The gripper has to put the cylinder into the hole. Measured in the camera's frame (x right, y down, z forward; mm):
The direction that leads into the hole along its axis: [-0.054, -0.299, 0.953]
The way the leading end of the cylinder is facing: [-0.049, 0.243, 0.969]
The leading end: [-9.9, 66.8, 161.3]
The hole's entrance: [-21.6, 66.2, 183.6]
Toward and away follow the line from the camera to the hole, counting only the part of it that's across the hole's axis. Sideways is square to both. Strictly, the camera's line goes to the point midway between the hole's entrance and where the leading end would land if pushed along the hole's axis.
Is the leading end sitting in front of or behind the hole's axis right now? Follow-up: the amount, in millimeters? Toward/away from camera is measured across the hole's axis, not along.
in front, 7 mm

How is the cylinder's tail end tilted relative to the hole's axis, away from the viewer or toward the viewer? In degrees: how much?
toward, 31.4 degrees

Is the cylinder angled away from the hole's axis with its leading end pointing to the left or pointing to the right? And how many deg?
right, 1.9 degrees

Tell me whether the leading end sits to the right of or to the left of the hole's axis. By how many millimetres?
right, 10 mm
